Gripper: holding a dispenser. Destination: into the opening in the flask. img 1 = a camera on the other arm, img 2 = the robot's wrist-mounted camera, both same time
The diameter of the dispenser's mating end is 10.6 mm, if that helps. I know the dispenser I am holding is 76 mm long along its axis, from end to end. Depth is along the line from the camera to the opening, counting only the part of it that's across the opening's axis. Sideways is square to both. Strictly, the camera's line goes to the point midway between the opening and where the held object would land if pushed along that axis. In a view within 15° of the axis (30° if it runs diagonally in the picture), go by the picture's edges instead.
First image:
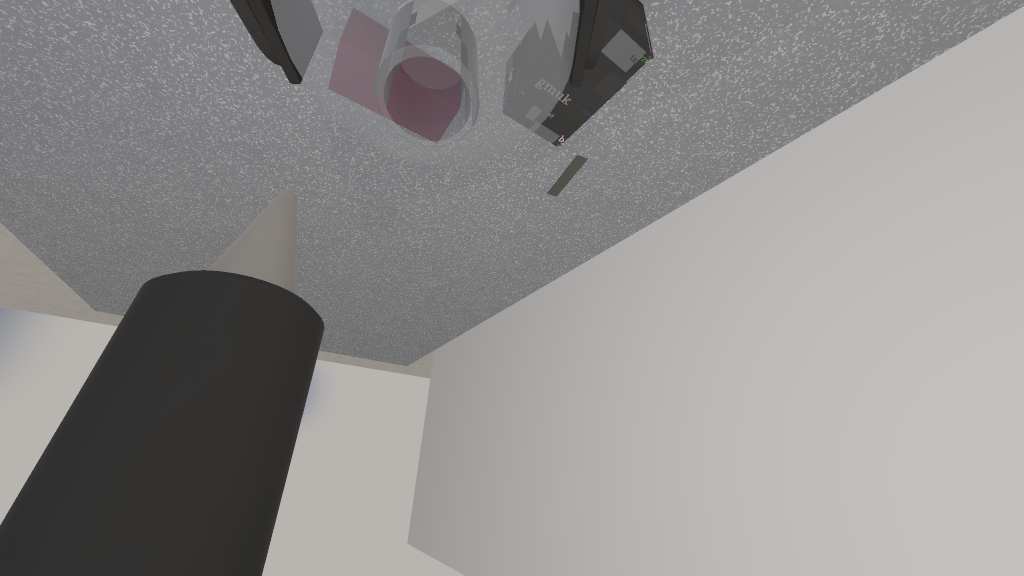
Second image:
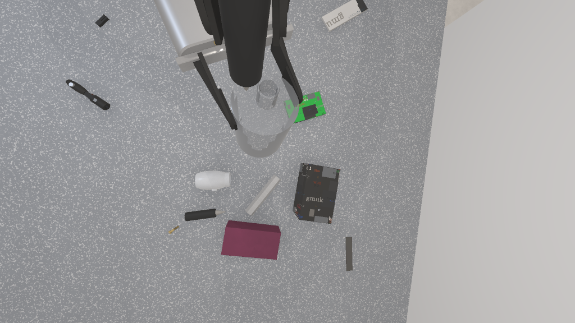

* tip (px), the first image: (288, 195)
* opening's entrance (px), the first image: (428, 102)
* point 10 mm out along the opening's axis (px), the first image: (424, 137)
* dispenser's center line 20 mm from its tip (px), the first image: (239, 320)
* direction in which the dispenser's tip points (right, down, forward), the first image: [-0.05, -0.84, 0.54]
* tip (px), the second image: (246, 89)
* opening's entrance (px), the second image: (268, 88)
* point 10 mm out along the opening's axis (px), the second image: (270, 80)
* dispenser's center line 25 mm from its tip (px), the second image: (245, 66)
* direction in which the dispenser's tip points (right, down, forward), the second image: [-0.19, 0.14, 0.97]
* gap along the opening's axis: 16.5 mm
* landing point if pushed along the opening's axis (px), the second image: (246, 101)
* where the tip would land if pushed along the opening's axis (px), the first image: (315, 130)

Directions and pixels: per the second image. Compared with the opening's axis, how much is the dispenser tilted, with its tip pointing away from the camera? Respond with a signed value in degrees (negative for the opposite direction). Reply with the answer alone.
+3

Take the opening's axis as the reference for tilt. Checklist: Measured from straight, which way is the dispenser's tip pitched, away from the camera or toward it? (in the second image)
The tip is pitched 3° away from the camera.

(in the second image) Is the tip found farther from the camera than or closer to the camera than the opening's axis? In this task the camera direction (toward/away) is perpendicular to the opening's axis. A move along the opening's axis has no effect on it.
closer

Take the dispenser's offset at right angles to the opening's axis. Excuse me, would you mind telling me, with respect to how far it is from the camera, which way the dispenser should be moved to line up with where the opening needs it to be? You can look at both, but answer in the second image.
Farther from the camera

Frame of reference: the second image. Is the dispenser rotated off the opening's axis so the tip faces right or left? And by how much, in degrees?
0 degrees

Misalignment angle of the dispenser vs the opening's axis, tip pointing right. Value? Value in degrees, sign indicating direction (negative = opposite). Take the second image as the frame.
0

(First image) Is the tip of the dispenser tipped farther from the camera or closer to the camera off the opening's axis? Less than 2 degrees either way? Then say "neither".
closer

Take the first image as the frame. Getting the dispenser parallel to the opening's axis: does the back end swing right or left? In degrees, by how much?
0 degrees

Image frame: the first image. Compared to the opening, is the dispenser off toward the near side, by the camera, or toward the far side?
Toward the far side, 13.1 mm.

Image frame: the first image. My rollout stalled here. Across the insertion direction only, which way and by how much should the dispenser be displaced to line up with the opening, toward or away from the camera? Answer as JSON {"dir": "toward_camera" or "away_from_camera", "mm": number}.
{"dir": "toward_camera", "mm": 13.1}
